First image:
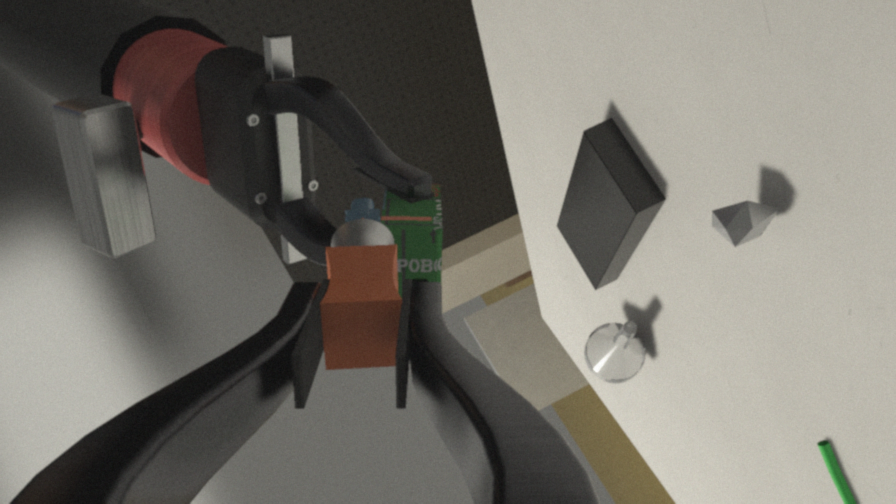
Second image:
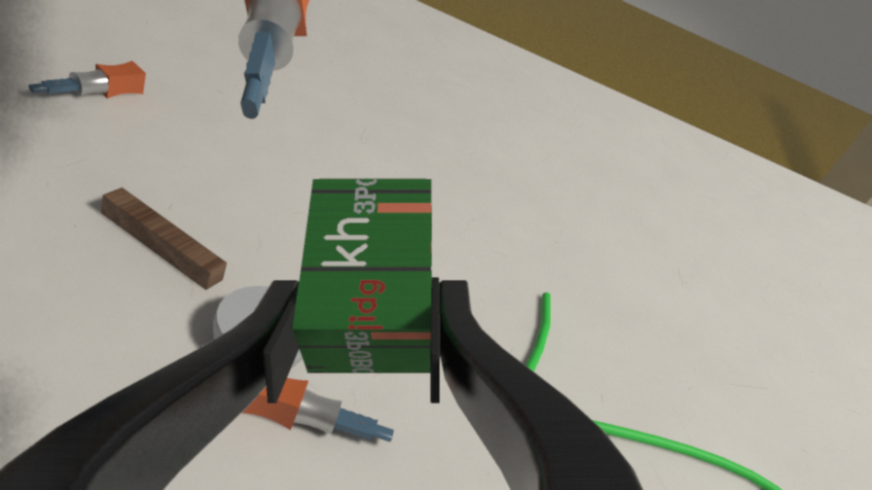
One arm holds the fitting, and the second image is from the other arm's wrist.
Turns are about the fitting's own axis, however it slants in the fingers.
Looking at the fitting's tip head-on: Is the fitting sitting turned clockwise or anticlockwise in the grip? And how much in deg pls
0°

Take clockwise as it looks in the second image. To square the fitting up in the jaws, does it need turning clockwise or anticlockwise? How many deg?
0°
